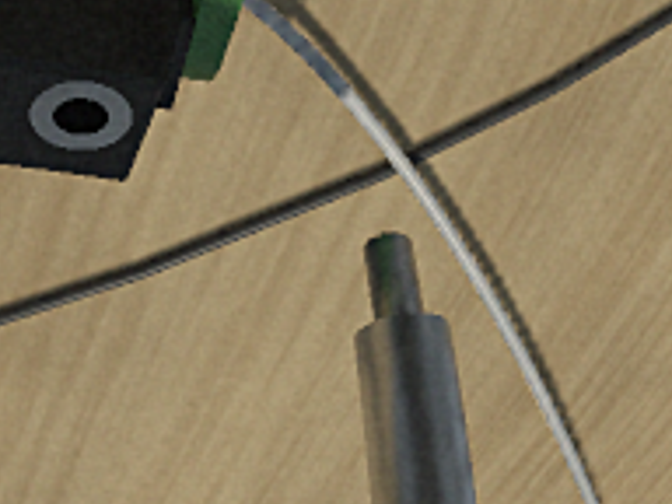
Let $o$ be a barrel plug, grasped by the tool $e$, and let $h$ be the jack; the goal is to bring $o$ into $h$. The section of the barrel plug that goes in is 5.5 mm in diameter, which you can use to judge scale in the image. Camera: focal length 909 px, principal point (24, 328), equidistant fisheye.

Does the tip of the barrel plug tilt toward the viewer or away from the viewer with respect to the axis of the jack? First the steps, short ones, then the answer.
Tip at (386, 239)
20 mm back along its center line: (413, 418)
If it were straight, that would be at (413, 413)
The difference has a component of 5.8 px away from the viewer
At about 4.23 px/mm, that's 5.8 / 4.23 = 1.4 mm
Its rear end leans asin(1.4 / 20) = 4° that way, so its tip points toward the viewer
Final answer: Toward
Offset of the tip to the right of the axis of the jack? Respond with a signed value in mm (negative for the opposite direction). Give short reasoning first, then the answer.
Tip at (386, 239), jack at (80, 116)
Gap along the axis ≈ 14.8 mm
Pushed straight in, it lands at (365, 133)
Its miss has a component of 283.1 px to the right
Scale that way ≈ 8.81 px/mm
Offset = 283.1 / 8.81 = 32.1 mm
Final answer: 32.1
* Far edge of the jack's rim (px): (86, 134)
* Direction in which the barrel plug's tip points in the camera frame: [0.02, -0.91, 0.42]
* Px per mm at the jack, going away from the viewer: 6.1
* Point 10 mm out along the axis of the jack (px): (79, 187)
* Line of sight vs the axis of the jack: 48 deg
